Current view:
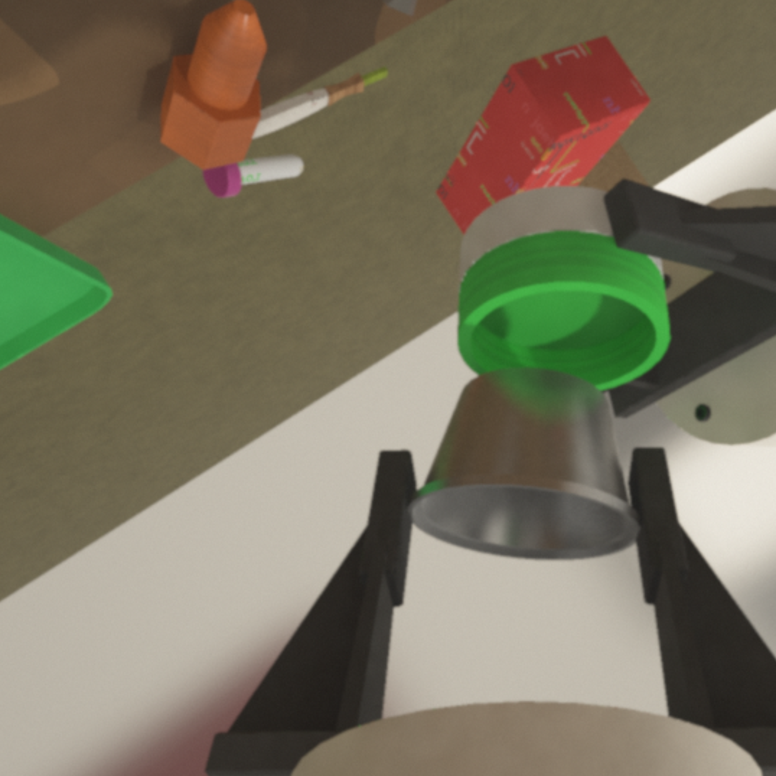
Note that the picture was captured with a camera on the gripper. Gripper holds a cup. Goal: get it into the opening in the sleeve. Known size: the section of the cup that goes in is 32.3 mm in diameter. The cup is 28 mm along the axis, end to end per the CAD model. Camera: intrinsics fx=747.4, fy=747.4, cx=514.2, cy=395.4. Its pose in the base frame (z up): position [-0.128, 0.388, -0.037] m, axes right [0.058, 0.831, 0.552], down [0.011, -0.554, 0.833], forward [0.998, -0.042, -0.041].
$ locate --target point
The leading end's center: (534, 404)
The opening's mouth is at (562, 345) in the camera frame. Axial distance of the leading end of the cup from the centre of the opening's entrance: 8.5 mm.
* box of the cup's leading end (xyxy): [461, 367, 608, 436]
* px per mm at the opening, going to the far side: 2.5
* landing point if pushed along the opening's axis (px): (533, 371)
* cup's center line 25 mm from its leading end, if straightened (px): (536, 514)
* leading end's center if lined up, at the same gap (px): (564, 380)

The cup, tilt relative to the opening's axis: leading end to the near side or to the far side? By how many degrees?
0°

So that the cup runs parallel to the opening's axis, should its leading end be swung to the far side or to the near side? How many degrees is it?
0°

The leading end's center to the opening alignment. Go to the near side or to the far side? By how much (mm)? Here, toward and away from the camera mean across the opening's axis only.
near side, 10.3 mm

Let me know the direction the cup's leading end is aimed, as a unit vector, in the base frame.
[0.46, 0.55, -0.70]

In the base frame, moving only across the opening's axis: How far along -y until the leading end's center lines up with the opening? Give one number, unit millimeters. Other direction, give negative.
-8.1

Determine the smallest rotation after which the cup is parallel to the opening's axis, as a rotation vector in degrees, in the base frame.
[-5, 1, -2]

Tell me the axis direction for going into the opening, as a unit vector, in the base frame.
[0.46, 0.46, -0.76]

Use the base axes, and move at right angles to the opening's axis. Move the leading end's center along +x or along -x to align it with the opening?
-x

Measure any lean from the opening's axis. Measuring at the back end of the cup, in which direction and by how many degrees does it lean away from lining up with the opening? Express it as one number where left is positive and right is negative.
+6°
